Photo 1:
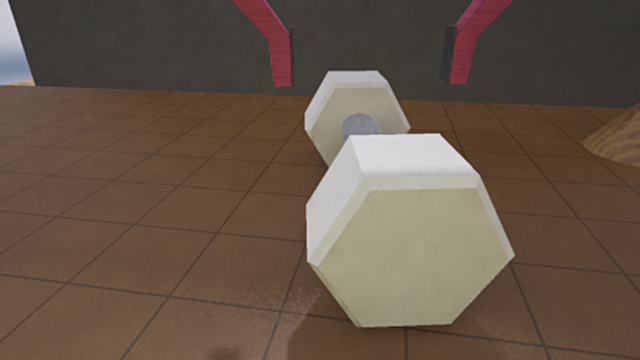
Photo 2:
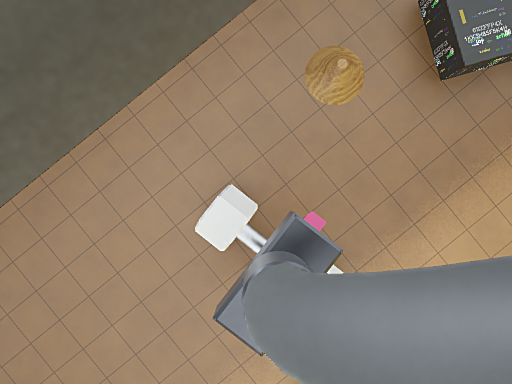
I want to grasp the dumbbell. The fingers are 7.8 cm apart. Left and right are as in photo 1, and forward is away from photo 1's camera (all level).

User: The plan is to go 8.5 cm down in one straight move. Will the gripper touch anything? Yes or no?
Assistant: Yes
